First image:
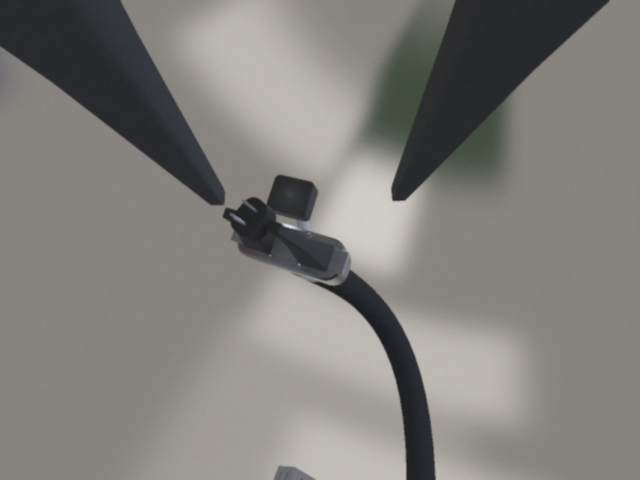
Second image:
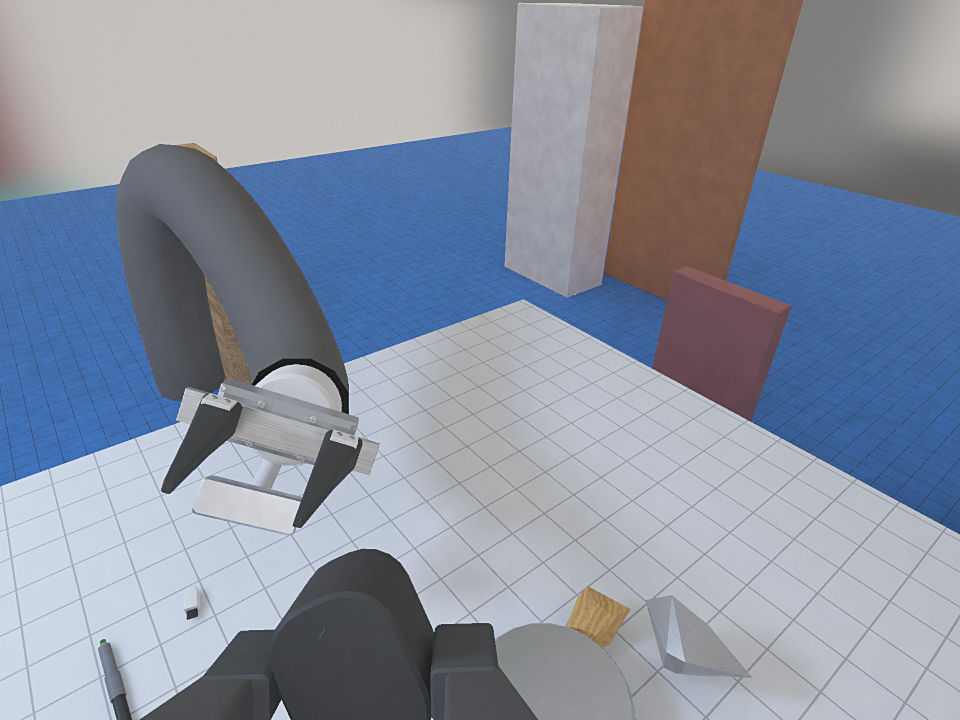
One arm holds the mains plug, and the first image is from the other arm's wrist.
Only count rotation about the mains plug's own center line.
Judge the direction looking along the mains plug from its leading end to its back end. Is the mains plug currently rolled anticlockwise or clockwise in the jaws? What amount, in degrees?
Clockwise, 22.9 deg

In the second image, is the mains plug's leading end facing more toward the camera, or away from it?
Away

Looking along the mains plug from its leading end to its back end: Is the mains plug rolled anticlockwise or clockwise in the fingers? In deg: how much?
Clockwise, 22.9 deg

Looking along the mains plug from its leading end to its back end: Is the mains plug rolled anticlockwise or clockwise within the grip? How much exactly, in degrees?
Clockwise, 22.9 deg
